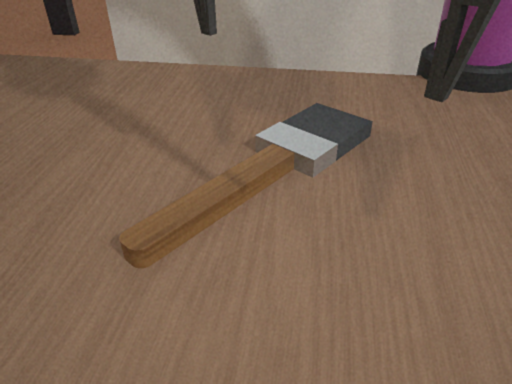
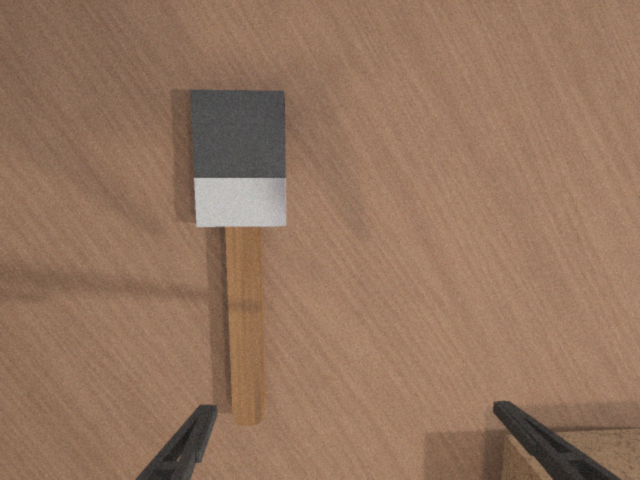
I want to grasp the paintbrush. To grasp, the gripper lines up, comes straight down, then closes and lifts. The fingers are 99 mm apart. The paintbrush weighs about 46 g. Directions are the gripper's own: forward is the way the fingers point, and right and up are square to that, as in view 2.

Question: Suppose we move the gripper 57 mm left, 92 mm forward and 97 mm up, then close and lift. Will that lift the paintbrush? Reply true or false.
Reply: true

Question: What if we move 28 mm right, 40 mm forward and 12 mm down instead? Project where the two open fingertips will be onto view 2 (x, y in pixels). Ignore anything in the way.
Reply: [296, 380] and [503, 379]

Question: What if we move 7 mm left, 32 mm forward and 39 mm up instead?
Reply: [214, 277] and [446, 279]
